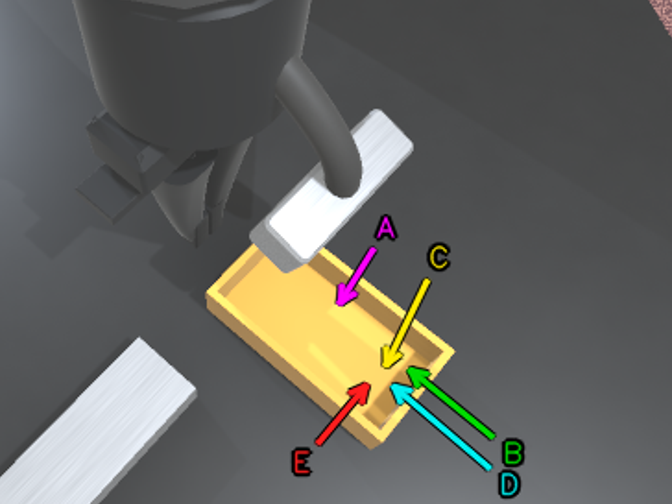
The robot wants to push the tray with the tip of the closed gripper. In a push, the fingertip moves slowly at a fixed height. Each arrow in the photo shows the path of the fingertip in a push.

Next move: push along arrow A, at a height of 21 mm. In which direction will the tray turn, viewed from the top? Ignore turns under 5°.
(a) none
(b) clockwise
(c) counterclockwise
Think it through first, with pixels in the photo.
The push goes from [373, 249] to [340, 302].
In the photo, it goes mostly down.
The center of mass is at [323, 330]. Projected to the push's height, it's at [327, 323].
The push's line passes through the center of mass.
Pushing down, through the center of mass, slides it with almost no turn.
Answer: a
